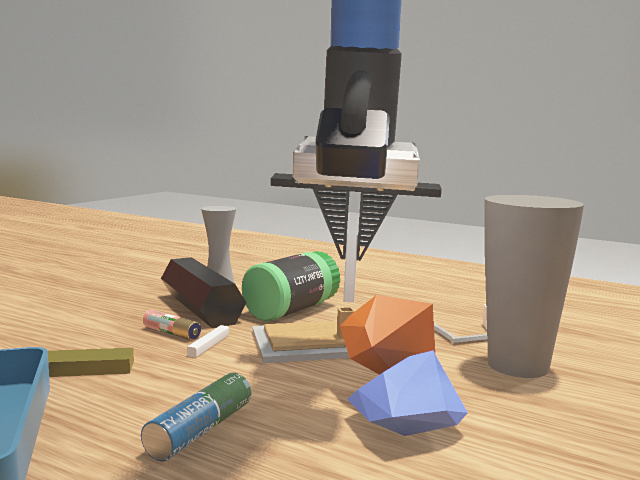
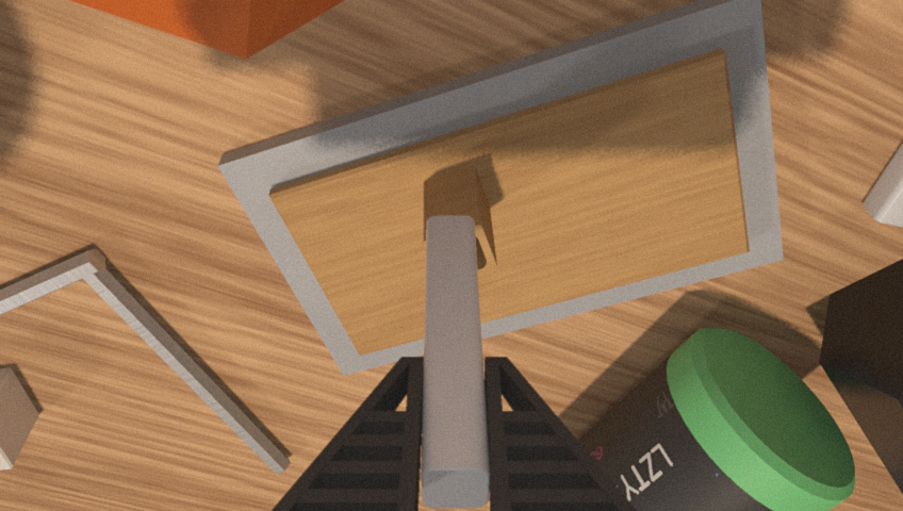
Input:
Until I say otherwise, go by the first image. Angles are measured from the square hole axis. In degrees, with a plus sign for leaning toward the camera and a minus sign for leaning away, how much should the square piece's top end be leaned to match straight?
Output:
+2°
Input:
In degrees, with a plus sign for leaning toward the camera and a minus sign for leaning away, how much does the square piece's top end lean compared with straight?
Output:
-2°
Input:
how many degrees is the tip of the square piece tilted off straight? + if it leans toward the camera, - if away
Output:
+2°
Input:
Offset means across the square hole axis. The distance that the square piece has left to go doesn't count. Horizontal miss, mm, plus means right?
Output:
2 mm
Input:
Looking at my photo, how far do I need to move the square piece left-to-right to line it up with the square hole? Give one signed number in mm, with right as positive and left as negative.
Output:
-2 mm
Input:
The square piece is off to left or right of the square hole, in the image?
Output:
Right
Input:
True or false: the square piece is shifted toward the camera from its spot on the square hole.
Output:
True
